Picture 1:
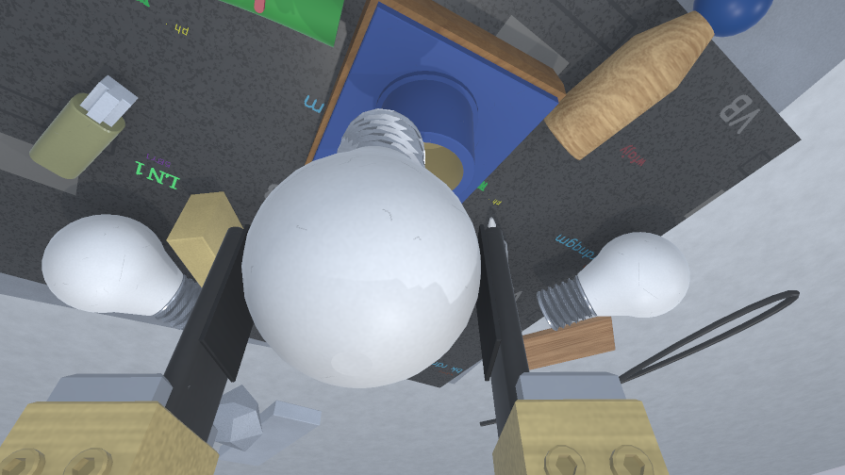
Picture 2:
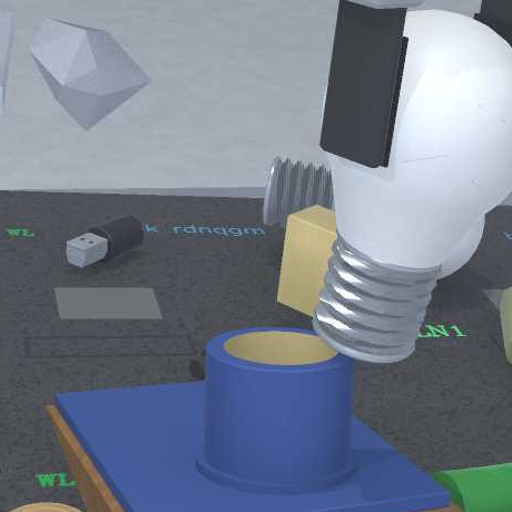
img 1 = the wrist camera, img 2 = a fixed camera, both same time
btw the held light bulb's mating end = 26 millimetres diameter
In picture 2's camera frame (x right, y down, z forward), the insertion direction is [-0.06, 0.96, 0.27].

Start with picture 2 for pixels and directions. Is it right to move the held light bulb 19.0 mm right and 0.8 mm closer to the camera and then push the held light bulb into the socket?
No. That move goes the wrong way. Swing the held light bulb's tail end 12 deg left and 13 deg farther from the camera, pivoting on its leading end. Shift the held light bulb 19.0 mm left and 0.8 mm closer to the camera. Then guide it straight in.
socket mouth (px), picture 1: (423,172)
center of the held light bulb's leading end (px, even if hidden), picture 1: (383,147)
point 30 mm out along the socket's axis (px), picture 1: (419,244)
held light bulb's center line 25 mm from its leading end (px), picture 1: (377,189)
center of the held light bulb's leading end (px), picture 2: (362,335)
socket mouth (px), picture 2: (281,347)
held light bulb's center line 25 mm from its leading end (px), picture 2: (391,243)
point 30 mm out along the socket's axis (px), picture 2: (286,222)
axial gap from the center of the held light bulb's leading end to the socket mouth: 3.7 mm
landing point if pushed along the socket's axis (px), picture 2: (361,350)
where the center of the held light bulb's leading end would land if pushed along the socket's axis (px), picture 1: (384,139)
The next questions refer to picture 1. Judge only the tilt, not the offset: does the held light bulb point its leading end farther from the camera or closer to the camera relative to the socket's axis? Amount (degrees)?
18 deg farther
